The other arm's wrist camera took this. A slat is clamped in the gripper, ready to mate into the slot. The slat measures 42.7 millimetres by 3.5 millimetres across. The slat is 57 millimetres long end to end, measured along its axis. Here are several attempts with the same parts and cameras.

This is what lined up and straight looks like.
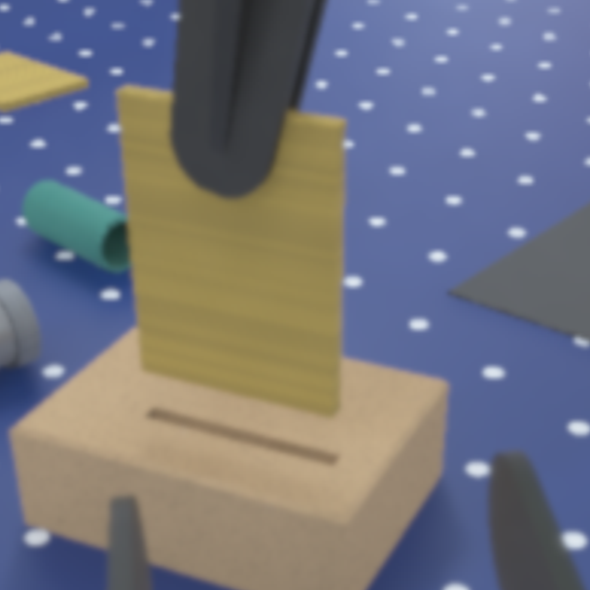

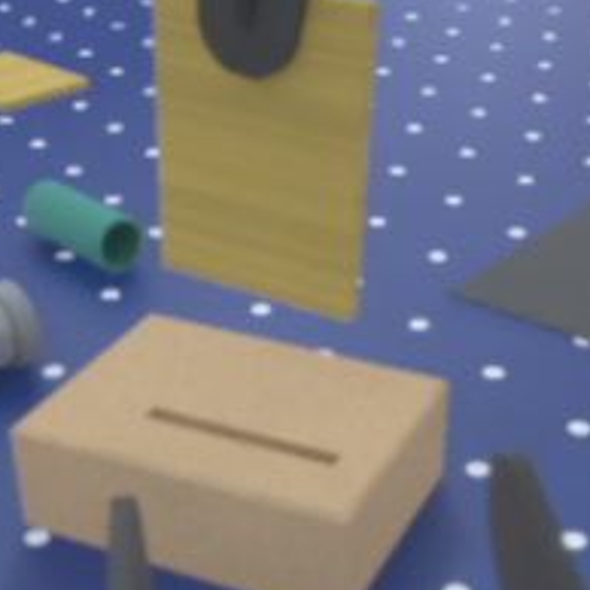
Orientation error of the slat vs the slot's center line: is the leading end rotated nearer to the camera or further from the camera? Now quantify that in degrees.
0°

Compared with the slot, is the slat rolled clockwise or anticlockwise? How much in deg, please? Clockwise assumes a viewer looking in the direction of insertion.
clockwise, 5°

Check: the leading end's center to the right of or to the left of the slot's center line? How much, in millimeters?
right, 4.2 mm
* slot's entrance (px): x=240, y=435
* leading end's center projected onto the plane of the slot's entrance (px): x=259, y=415

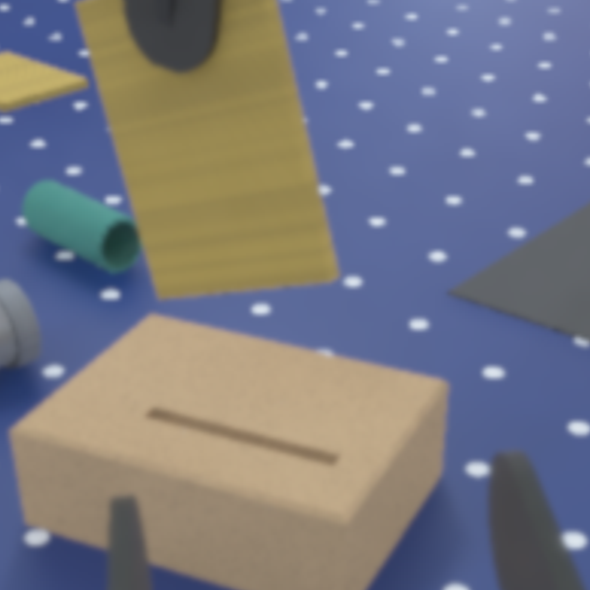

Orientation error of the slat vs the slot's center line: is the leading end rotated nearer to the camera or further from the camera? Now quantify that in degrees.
nearer, 16°

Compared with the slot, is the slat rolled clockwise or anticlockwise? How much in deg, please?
clockwise, 8°

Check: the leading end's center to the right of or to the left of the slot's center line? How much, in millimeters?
right, 1.9 mm
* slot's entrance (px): x=240, y=435
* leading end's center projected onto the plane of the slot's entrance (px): x=249, y=424

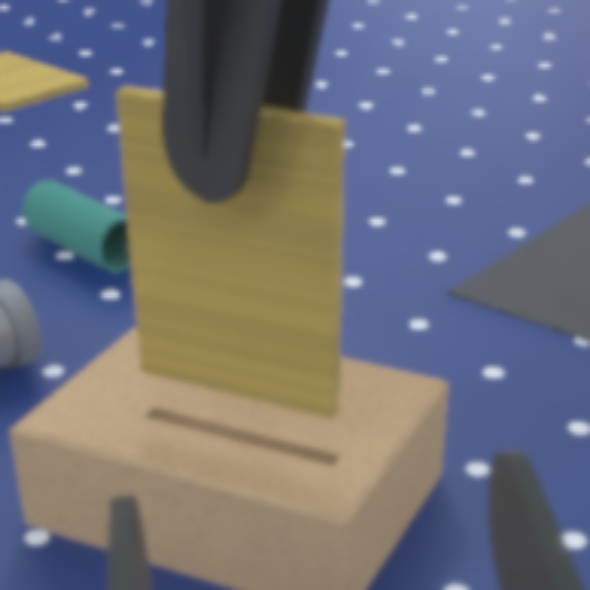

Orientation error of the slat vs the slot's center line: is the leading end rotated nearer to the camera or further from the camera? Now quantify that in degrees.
0°

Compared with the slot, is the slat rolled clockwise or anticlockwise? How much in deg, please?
0°

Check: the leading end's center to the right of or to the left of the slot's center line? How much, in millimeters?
left, 0.2 mm
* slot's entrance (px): x=240, y=435
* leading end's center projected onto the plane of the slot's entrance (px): x=239, y=435

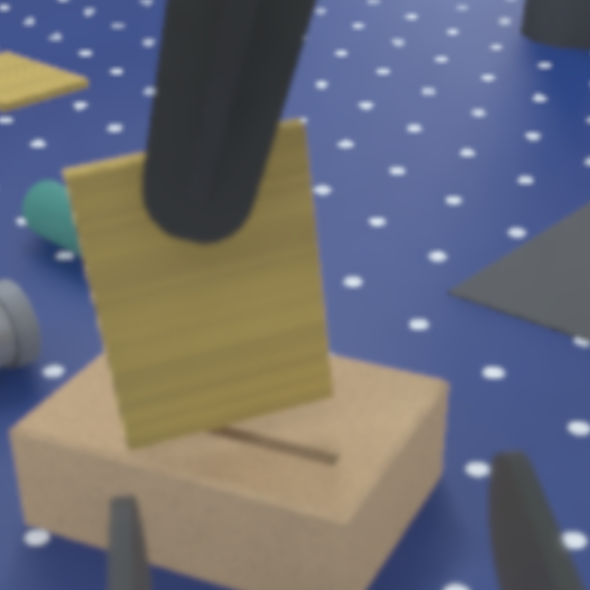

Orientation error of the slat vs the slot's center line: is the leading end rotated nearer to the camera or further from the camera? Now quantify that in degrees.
further, 1°

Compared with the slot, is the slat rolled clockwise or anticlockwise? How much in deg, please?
anticlockwise, 43°

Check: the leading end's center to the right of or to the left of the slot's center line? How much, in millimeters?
left, 1.7 mm
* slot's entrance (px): x=240, y=435
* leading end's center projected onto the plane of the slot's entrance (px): x=231, y=439

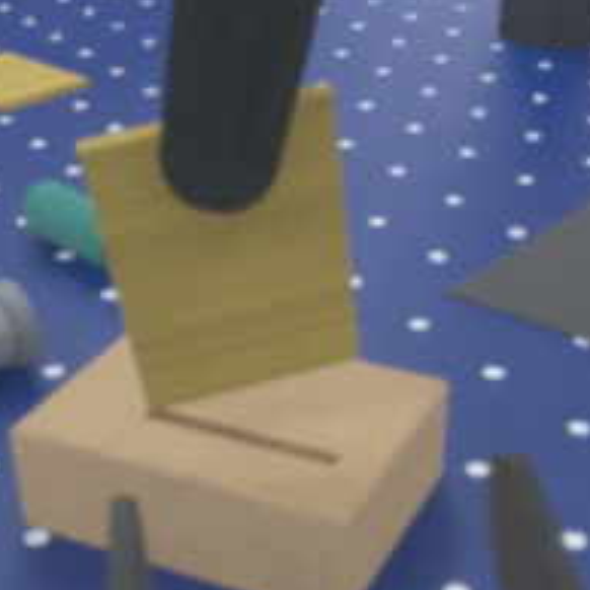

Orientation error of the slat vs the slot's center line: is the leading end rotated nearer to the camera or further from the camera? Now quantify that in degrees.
further, 10°

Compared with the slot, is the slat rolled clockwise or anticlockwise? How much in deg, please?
anticlockwise, 39°

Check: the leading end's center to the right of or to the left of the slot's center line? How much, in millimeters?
right, 3.0 mm
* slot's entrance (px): x=240, y=435
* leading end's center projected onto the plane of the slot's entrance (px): x=255, y=440

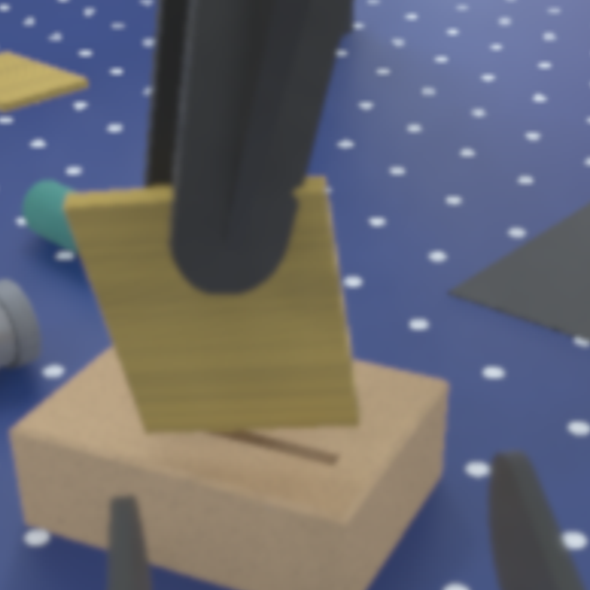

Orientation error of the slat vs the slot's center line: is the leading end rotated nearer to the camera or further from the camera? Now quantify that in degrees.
further, 16°

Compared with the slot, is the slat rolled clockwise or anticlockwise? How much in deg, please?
anticlockwise, 20°

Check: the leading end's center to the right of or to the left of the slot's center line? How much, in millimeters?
right, 2.5 mm
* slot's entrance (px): x=240, y=435
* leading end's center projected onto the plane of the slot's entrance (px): x=253, y=452

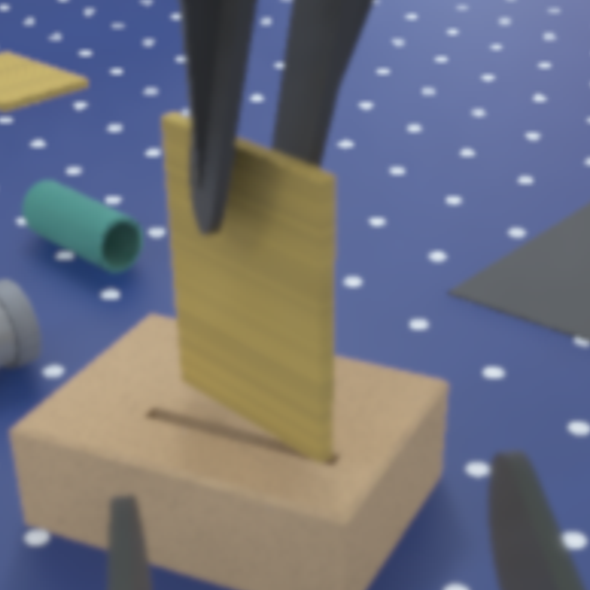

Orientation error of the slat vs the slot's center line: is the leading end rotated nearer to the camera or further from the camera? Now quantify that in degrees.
further, 1°

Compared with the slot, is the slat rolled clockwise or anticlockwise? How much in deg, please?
clockwise, 22°

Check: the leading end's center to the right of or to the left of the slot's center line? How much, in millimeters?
right, 2.9 mm
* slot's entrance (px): x=240, y=435
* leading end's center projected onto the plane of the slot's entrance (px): x=254, y=432
